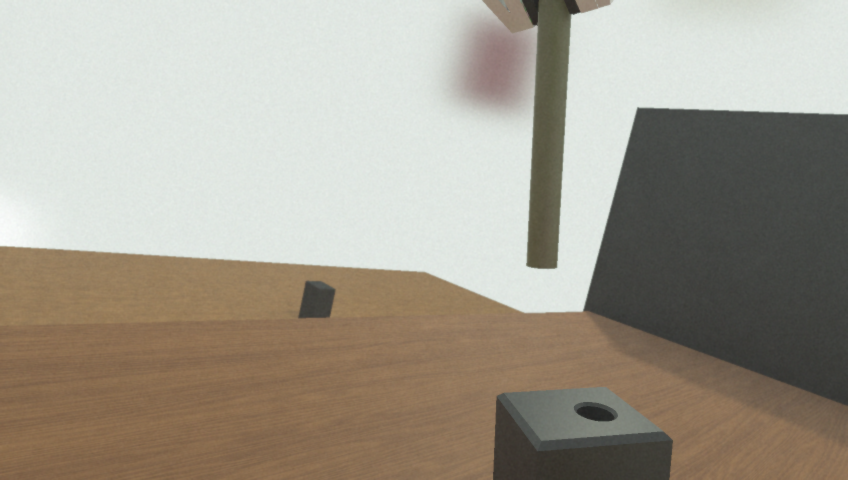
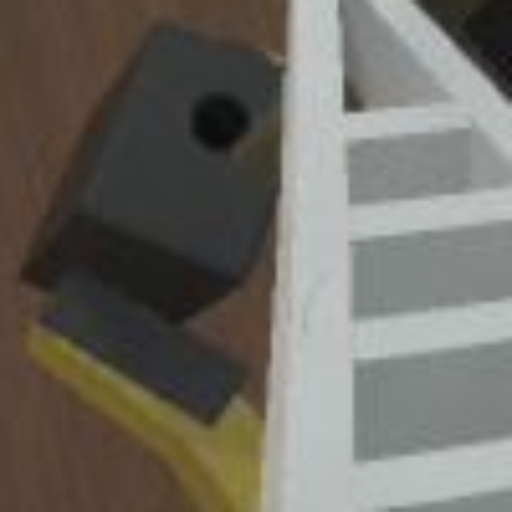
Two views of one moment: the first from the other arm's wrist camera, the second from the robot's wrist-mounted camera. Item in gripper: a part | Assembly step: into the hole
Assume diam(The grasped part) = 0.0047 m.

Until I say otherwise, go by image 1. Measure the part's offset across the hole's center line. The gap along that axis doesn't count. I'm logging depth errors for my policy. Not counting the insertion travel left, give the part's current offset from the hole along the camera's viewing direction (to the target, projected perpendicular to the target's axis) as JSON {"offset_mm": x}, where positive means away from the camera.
{"offset_mm": -5}
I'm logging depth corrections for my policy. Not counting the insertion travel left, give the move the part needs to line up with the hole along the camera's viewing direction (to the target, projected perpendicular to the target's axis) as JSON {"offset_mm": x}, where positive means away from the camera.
{"offset_mm": 5}
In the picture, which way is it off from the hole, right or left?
left
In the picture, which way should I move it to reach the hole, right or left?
right
